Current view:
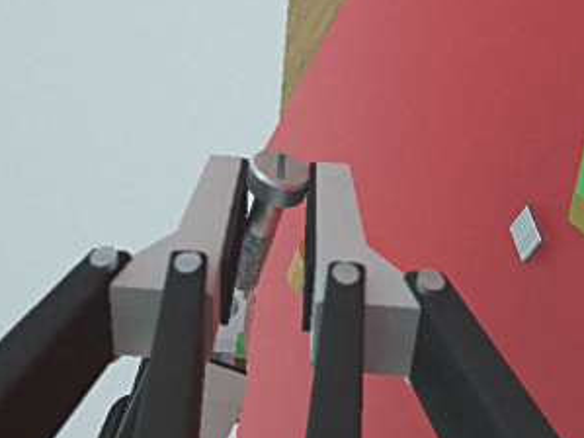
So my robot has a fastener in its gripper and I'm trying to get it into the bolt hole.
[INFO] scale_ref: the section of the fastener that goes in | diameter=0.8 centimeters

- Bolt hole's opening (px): [221, 305]
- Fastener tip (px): [242, 280]
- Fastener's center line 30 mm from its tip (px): [277, 179]
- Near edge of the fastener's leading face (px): [241, 292]
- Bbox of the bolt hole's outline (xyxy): [203, 291, 238, 320]
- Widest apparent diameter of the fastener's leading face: 31 px
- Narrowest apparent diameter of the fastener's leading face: 23 px
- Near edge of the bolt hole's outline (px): [219, 320]
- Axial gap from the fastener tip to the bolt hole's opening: 1.34 cm
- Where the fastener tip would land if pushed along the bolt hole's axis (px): [237, 323]
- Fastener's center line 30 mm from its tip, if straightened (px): [255, 176]
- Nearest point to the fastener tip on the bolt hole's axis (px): [225, 263]
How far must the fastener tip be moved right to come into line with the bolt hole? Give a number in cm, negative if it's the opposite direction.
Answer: -0.47
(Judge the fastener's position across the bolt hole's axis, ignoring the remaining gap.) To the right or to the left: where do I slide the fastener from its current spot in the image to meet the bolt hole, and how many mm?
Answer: To the left, 4.7 mm
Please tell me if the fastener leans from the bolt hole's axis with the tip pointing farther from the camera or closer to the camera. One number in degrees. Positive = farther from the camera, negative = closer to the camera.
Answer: -1
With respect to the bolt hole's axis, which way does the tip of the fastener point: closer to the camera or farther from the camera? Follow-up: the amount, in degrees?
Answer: Closer, 1°
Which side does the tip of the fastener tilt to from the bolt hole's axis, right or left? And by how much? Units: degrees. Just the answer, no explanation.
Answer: Left, 10°
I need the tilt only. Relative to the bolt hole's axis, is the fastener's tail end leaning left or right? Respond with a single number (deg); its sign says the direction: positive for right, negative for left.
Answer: 10
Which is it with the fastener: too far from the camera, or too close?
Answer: Too close to the camera, 5.1 mm.
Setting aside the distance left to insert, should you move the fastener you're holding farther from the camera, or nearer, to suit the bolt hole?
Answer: Farther
